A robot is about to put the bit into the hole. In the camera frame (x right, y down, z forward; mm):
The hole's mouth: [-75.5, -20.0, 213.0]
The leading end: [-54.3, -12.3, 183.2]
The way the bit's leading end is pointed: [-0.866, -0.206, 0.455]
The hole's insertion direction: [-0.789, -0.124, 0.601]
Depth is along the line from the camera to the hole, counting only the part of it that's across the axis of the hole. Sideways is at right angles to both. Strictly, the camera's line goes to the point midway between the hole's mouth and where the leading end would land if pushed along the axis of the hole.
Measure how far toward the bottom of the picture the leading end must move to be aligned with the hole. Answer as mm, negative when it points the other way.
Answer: -3.8
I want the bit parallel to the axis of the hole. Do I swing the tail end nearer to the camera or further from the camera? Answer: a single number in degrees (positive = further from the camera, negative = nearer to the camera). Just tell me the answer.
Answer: -10
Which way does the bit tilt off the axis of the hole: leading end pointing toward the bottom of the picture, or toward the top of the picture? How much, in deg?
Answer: 4° up
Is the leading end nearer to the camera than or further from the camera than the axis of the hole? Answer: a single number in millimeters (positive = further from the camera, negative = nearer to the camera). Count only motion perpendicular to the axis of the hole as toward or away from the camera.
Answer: -10.7
